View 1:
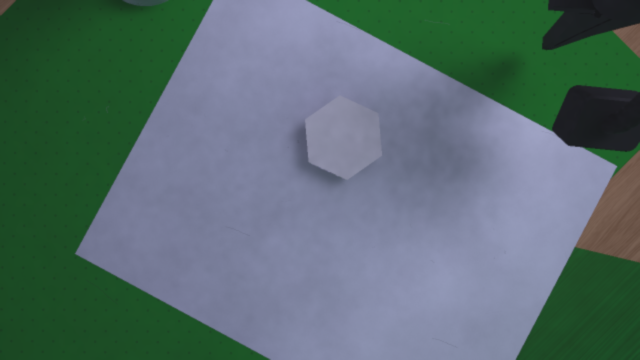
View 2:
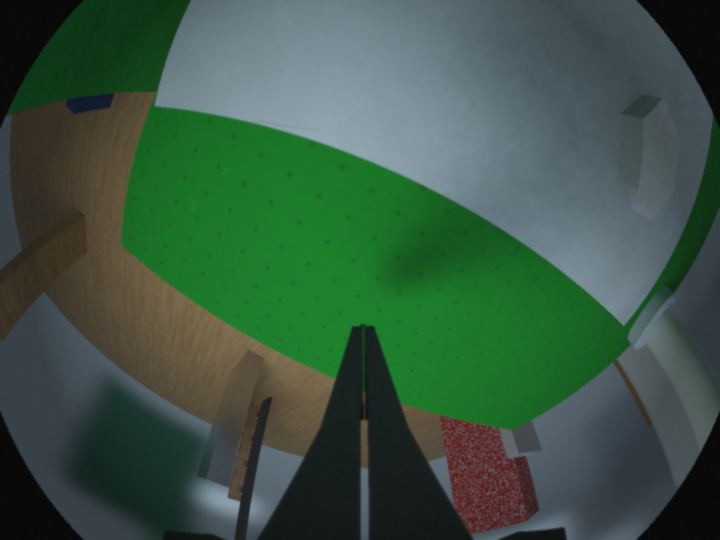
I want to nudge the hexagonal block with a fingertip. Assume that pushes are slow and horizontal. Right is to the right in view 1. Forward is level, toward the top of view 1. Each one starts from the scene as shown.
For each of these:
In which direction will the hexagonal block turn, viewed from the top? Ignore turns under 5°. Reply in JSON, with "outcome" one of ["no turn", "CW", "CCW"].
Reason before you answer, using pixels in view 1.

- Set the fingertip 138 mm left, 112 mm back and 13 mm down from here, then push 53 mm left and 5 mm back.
Center of mass: (342, 138)
Path: (385, 172) to (327, 177)
Looking along the push, its line passes 34 mm left of the center of mass.
Pushing on the left turns it clockwise.
Answer: {"outcome": "CW"}

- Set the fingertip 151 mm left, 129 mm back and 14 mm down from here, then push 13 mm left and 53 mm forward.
Center of mass: (342, 138)
Path: (371, 191) to (357, 133)
Looking along the push, its line passes 14 mm right of the center of mass.
Pushing on the right turns it counterclockwise.
Answer: {"outcome": "CCW"}
